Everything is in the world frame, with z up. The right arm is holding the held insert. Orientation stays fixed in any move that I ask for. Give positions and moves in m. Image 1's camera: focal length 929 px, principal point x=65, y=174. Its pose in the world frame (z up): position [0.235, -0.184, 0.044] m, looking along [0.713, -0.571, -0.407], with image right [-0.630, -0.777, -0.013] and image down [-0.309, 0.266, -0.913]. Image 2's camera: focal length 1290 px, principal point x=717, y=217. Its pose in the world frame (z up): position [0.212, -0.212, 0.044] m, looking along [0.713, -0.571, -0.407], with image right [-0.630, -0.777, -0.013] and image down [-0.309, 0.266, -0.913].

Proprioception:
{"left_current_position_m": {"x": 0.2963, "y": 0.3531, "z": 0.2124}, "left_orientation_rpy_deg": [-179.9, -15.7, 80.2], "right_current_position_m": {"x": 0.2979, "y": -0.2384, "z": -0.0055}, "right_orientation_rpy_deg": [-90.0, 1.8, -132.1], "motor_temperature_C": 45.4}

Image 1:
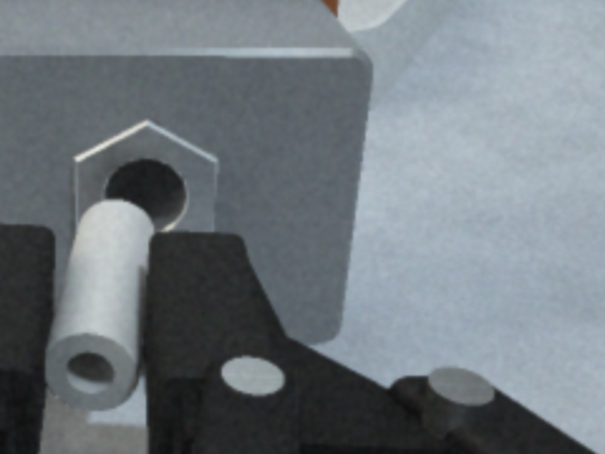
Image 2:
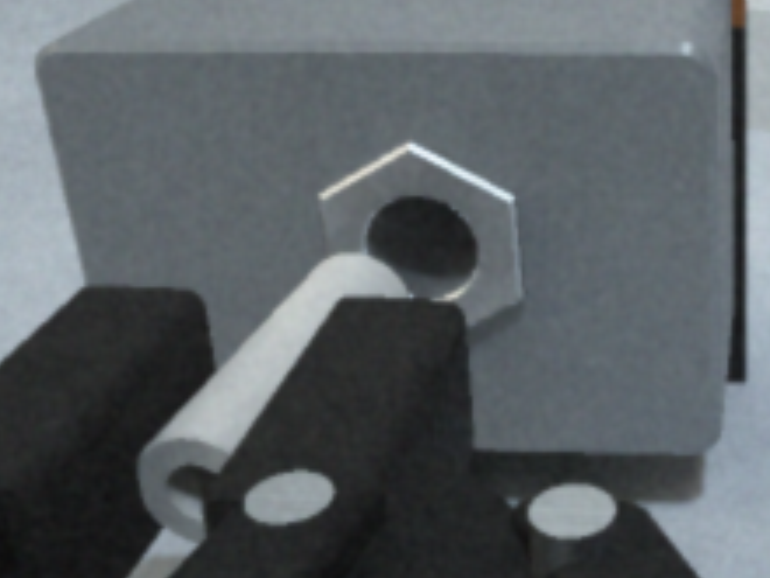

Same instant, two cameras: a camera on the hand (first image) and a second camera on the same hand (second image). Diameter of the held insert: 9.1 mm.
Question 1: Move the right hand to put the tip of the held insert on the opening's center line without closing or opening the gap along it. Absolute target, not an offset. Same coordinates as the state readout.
{"x": 0.2955, "y": -0.2410, "z": -0.0040}
